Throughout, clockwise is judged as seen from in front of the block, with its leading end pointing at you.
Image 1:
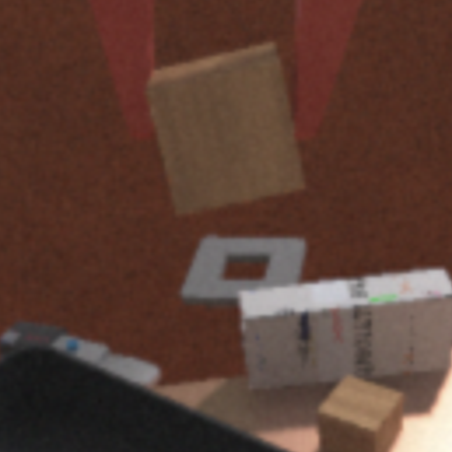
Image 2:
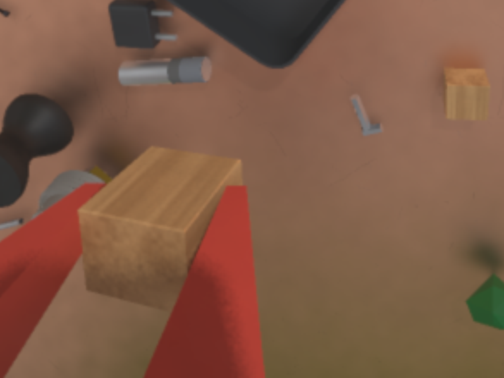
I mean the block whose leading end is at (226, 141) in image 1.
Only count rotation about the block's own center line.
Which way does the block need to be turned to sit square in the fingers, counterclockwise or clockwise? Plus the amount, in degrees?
13° clockwise
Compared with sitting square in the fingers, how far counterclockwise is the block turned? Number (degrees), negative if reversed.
13
